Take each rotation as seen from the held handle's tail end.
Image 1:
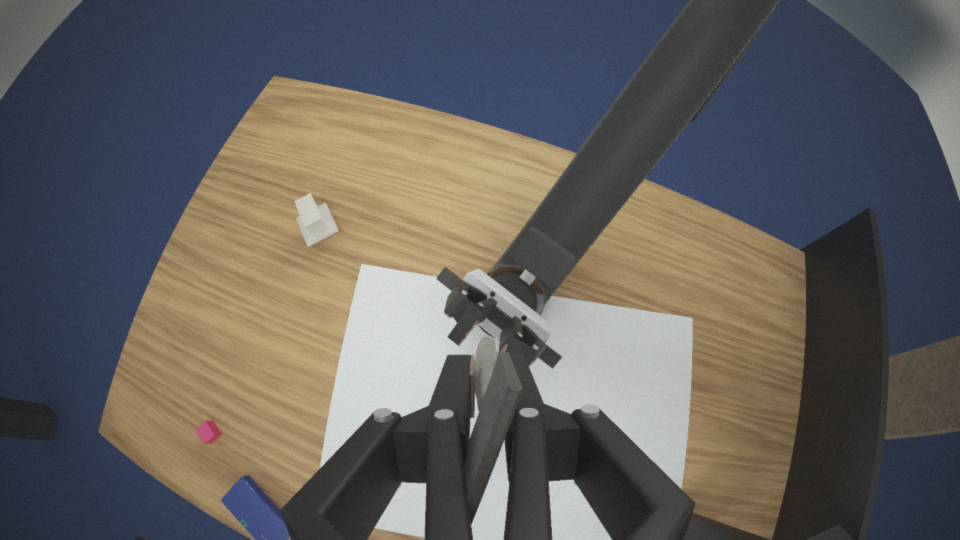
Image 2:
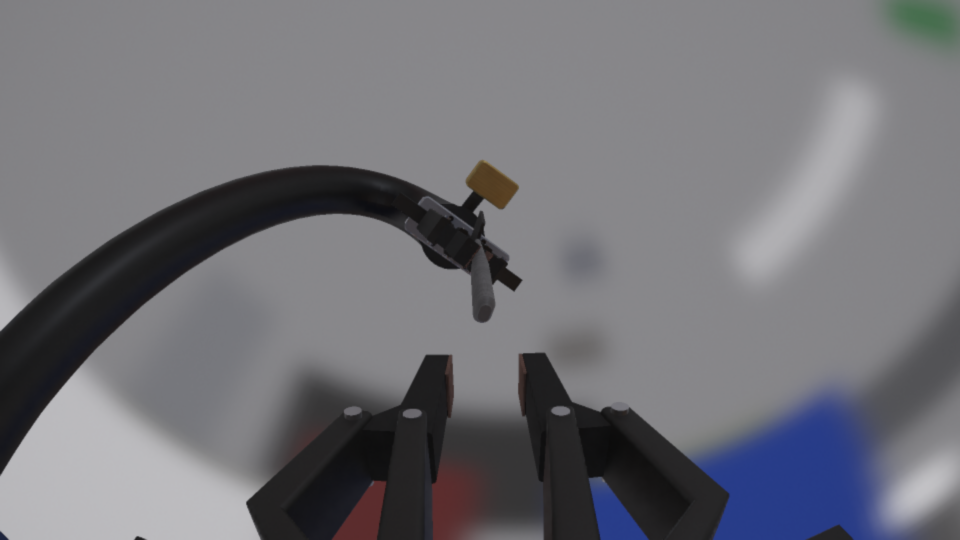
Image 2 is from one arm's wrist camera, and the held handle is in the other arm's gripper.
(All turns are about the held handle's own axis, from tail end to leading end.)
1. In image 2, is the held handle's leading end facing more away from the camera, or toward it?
Toward
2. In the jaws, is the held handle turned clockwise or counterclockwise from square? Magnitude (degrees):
19 degrees clockwise
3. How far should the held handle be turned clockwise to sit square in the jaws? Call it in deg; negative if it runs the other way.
-19
